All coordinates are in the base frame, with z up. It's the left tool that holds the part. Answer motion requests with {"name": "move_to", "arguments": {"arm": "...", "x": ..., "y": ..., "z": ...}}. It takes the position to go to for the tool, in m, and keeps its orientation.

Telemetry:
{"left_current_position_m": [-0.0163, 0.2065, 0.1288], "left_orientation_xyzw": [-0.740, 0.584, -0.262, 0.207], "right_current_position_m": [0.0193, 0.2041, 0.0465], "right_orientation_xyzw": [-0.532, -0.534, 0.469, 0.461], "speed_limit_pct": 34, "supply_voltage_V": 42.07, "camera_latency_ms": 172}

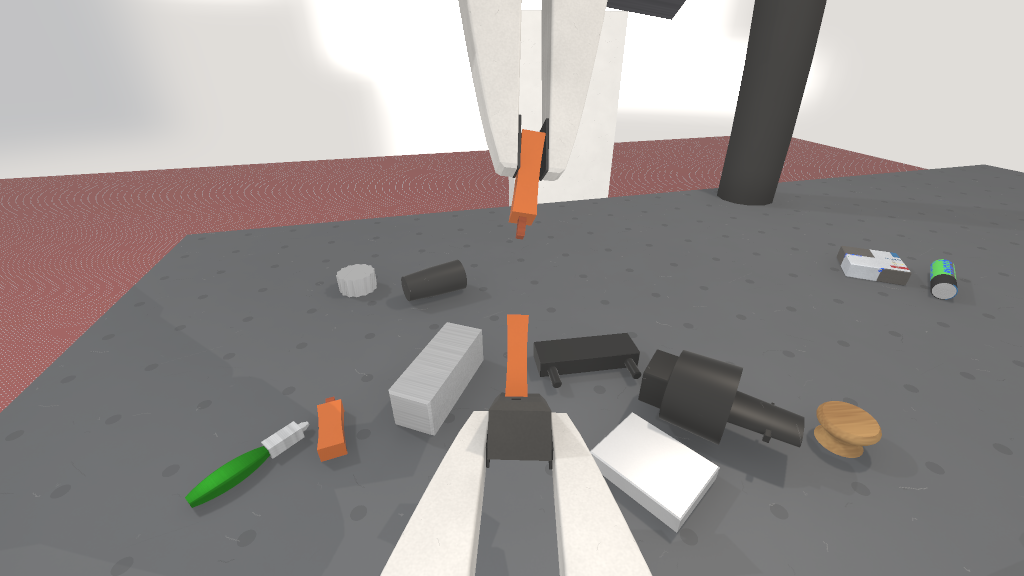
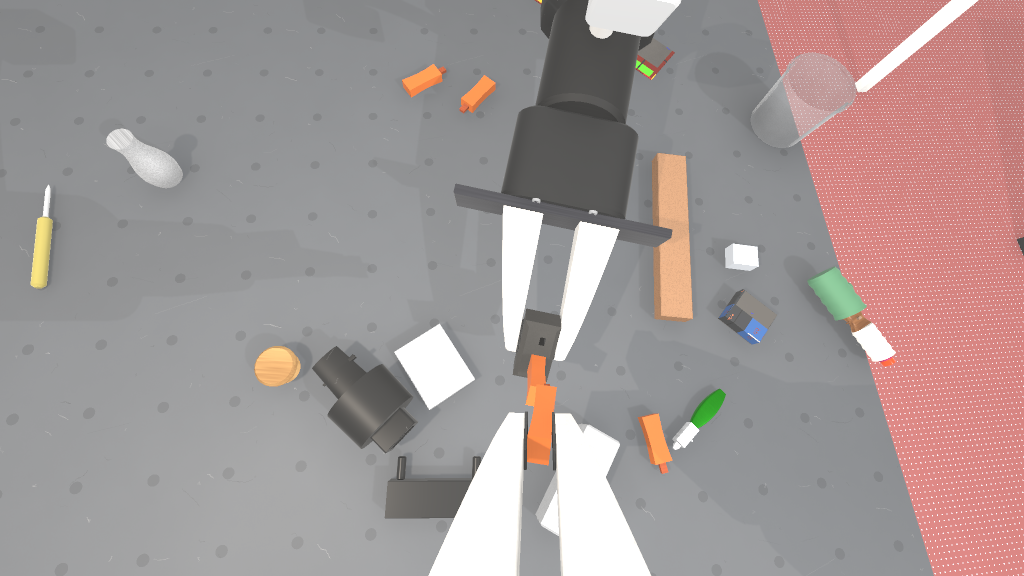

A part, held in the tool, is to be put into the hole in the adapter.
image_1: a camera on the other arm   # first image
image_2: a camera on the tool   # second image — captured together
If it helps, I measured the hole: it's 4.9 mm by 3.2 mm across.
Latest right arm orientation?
[-0.532, -0.534, 0.469, 0.461]
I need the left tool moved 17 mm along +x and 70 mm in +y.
{"name": "move_to", "arguments": {"arm": "left", "x": 0.0007, "y": 0.2765, "z": 0.1288}}
